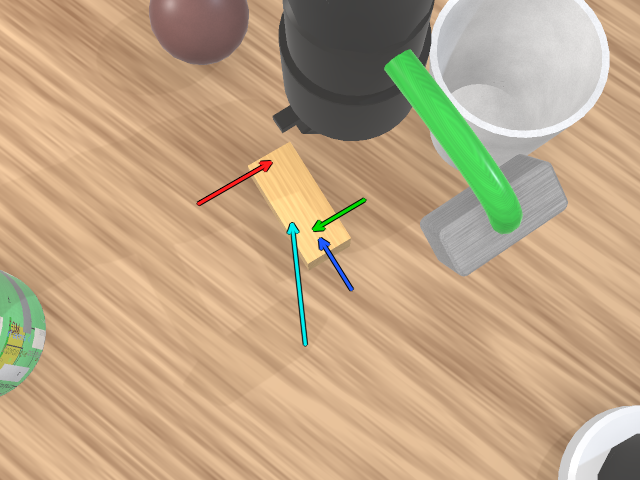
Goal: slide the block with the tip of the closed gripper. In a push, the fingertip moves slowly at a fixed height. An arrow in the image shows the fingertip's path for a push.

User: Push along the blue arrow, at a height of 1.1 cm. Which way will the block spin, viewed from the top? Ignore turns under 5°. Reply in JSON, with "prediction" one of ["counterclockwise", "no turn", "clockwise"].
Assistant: {"prediction": "no turn"}
